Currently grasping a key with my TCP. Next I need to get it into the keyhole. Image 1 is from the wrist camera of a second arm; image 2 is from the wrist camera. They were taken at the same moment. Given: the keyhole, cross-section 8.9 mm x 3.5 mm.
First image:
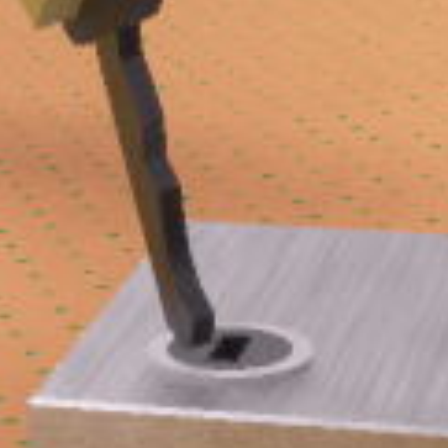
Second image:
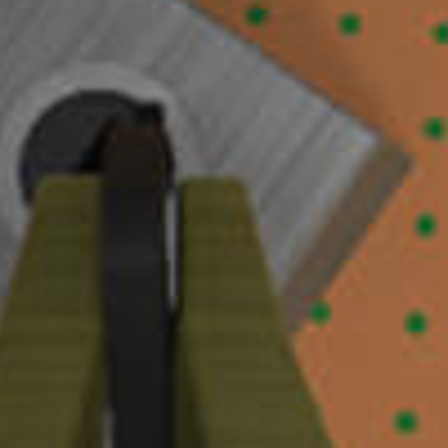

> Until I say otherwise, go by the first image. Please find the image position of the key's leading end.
(197, 346)

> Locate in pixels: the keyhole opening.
(229, 348)

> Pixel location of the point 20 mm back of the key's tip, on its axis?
(150, 162)

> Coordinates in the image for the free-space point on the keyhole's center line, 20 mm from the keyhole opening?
(235, 166)

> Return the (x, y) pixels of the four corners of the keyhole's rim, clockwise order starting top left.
(223, 334), (253, 336), (237, 362), (206, 360)

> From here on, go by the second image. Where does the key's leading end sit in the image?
(150, 137)

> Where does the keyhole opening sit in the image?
(96, 169)

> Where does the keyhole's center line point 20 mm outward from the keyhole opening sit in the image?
(45, 156)

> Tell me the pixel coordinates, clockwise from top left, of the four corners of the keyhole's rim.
(110, 115), (141, 139), (83, 222), (51, 199)

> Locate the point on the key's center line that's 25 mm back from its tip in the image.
(145, 225)

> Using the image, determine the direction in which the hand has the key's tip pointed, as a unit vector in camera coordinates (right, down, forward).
[-0.02, -0.15, 0.99]

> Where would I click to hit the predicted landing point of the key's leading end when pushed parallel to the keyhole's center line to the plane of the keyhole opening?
(154, 138)

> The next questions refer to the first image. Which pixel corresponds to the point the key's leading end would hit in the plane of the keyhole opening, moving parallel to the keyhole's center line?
(197, 362)

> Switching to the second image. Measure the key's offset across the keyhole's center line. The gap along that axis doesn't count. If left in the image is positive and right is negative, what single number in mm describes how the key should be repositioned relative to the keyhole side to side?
+5.1 mm

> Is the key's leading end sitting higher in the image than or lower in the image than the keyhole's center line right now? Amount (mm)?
2.6 mm higher

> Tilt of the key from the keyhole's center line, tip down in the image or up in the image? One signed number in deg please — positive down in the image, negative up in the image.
-19

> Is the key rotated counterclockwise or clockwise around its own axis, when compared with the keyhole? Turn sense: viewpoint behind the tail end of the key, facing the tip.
Counterclockwise

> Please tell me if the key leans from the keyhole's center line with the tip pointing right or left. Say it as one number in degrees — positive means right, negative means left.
-9
